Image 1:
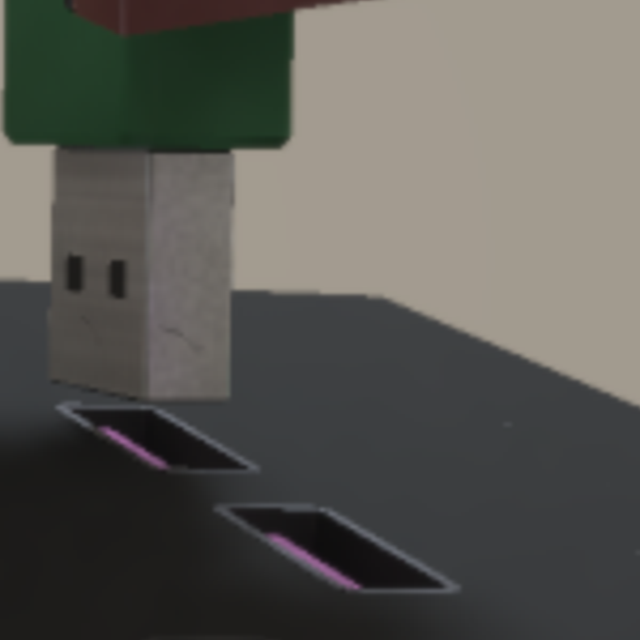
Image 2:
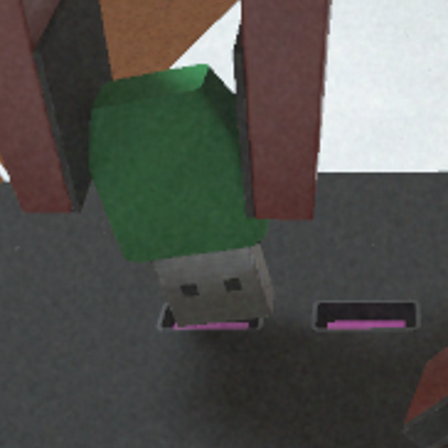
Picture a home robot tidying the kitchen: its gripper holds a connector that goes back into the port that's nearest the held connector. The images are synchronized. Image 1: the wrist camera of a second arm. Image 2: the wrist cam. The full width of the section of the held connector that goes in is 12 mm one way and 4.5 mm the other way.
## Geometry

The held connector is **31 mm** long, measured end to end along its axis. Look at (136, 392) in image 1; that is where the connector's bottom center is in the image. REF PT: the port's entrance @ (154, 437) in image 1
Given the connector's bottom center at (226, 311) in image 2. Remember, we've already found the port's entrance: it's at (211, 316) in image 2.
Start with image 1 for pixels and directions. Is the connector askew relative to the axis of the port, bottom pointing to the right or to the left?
Right

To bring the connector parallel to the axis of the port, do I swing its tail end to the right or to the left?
Right

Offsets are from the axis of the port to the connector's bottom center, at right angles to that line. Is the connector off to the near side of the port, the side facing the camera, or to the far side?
near

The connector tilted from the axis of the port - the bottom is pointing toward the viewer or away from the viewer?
Toward

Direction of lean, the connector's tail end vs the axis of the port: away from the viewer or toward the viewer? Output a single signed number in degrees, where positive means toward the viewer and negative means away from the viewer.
-7

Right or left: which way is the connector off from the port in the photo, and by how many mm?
Left, 1 mm

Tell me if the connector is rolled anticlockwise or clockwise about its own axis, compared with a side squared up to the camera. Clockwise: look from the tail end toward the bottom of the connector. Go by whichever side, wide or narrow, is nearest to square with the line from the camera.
Anticlockwise
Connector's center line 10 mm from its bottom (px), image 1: (140, 187)
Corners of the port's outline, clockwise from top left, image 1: (63, 407), (150, 409), (252, 470), (159, 468)
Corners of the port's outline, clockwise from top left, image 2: (167, 304), (261, 303), (257, 328), (160, 328)
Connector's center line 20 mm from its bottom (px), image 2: (179, 174)
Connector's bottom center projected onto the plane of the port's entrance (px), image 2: (229, 329)
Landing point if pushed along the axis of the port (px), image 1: (129, 450)
